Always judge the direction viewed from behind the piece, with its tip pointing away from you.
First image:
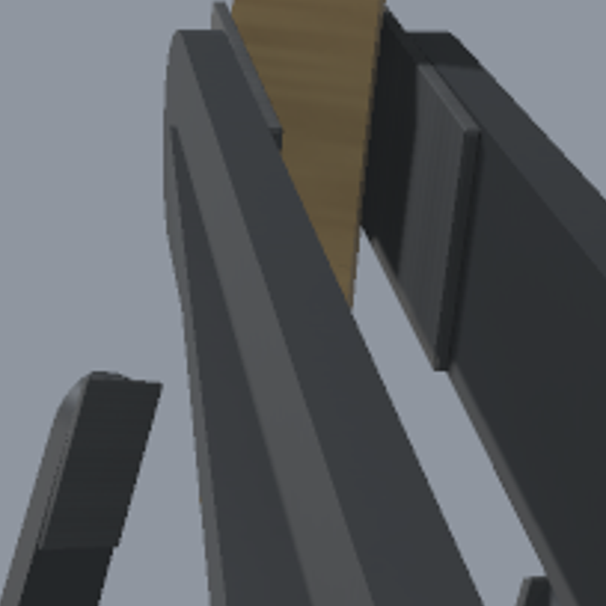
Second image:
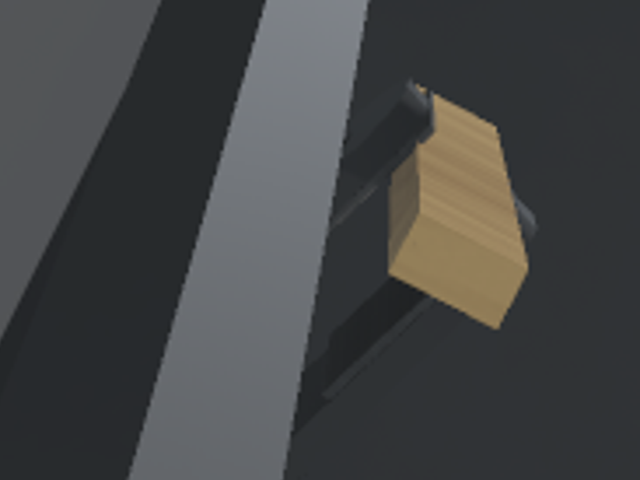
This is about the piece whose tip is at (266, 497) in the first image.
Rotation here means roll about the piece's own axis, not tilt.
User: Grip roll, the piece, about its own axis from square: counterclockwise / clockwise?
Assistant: clockwise

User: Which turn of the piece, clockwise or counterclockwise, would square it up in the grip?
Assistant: counterclockwise

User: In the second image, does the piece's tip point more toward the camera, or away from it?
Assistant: toward
